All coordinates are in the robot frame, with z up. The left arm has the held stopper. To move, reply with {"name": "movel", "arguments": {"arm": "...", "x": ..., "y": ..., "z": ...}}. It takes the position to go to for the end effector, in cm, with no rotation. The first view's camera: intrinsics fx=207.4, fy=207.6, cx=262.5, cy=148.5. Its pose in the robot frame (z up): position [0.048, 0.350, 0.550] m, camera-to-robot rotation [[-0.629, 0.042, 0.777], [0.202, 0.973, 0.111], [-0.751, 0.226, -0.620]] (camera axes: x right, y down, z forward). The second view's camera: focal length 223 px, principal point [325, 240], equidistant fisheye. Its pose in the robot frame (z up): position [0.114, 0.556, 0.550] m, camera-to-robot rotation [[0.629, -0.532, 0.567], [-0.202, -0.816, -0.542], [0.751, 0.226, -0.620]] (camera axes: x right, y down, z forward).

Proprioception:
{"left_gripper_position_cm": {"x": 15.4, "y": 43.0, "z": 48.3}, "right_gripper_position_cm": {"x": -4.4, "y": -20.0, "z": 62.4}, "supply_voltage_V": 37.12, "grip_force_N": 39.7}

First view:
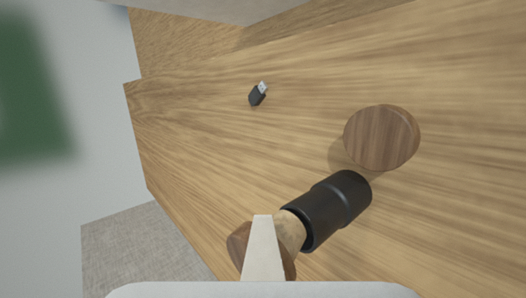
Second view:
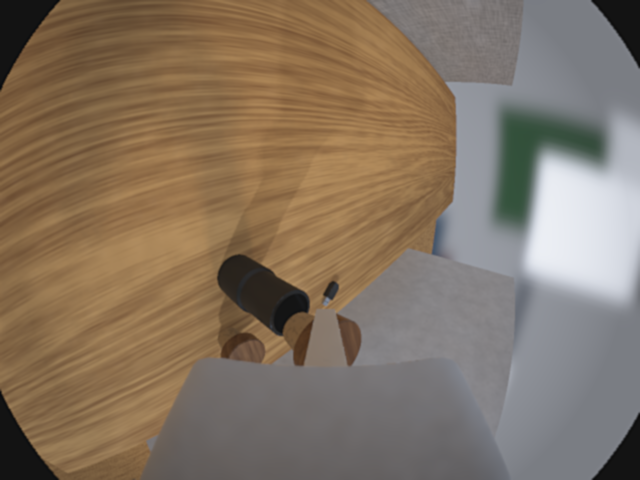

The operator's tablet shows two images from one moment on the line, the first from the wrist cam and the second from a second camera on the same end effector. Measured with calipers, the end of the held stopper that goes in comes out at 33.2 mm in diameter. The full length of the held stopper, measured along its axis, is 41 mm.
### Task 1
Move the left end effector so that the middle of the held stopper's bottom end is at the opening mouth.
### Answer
{"name": "movel", "arguments": {"arm": "left", "x": 15.8, "y": 43.8, "z": 47.5}}

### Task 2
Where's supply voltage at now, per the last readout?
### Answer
37.12 V
